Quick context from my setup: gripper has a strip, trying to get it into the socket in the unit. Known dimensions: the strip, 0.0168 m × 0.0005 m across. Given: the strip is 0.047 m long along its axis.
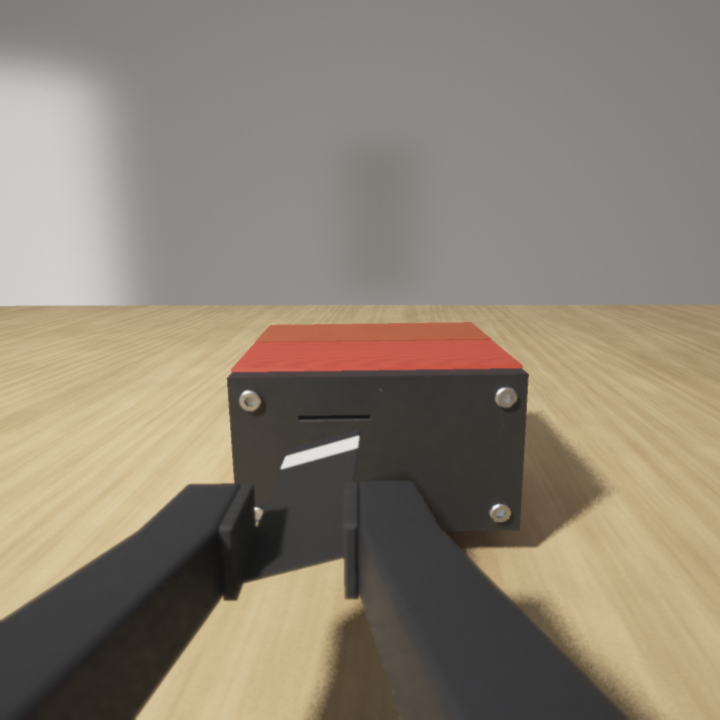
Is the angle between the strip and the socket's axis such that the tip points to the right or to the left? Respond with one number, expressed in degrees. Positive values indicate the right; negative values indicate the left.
3
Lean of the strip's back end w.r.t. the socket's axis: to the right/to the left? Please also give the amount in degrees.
Left, 3°
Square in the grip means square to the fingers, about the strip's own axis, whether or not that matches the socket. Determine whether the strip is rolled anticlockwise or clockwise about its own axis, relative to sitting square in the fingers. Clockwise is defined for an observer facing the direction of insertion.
Anticlockwise
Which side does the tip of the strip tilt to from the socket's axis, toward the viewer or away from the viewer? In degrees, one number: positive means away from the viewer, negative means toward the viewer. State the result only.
-2
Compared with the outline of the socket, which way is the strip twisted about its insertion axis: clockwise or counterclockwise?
It's twisted counterclockwise.
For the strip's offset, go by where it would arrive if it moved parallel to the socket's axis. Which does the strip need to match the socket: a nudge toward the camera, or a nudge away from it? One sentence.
It needs a nudge toward the camera.
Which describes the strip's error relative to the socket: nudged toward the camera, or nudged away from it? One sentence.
It's nudged away from the camera.
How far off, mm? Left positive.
2 mm
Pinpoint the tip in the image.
(324, 440)
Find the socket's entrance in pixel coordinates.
(334, 418)
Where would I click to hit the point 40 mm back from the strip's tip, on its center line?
(295, 542)
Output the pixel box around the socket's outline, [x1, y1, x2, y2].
[299, 415, 369, 420]
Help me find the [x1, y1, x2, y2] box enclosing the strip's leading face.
[290, 429, 359, 450]
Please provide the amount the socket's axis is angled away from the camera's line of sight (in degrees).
19°
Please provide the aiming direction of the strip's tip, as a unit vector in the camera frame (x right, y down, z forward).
[0.05, -0.26, 0.97]
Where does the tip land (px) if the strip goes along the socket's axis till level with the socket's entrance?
(327, 422)
